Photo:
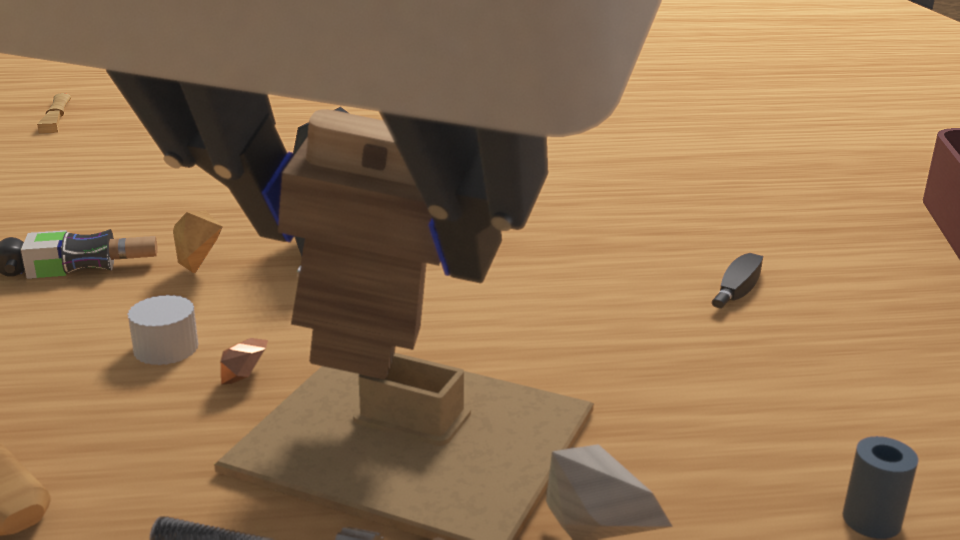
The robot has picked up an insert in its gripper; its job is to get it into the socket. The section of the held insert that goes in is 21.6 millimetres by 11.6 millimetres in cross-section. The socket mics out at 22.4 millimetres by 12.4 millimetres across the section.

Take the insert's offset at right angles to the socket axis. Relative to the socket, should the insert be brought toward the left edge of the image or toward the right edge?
It should be brought toward the right edge.

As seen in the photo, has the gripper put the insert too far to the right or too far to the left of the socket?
It has put it too far to the left.

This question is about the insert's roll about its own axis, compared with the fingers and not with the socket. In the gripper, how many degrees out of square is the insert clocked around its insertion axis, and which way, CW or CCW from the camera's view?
17° CCW

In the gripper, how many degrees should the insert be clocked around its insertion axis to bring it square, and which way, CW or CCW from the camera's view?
17° CW

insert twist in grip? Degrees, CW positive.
-17°

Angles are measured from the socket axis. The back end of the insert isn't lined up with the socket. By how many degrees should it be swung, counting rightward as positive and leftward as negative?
-8°

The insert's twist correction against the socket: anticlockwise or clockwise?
The twist correction is clockwise.

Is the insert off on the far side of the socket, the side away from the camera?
Yes

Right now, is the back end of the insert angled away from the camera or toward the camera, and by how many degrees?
Toward the camera, 5 degrees

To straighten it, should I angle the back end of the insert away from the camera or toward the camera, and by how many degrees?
Away from the camera, 5 degrees

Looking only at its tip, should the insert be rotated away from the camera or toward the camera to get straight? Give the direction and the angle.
Toward the camera, 5°
